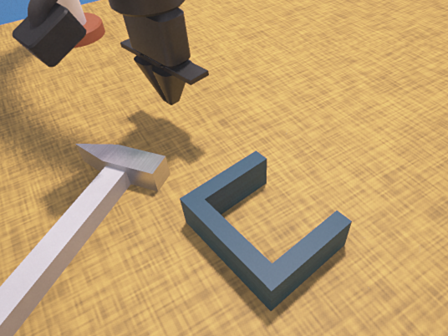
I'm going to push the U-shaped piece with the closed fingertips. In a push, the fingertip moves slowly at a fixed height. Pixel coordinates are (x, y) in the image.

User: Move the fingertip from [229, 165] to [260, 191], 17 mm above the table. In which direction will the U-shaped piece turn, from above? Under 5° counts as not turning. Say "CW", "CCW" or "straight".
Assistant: CW
